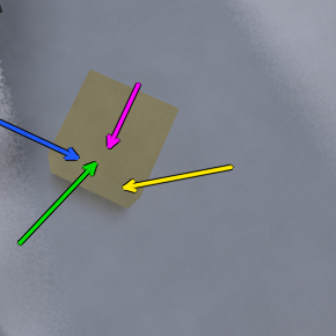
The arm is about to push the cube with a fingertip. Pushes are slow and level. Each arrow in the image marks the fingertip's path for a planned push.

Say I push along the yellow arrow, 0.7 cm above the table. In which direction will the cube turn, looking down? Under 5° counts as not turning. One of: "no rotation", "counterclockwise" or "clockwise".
clockwise
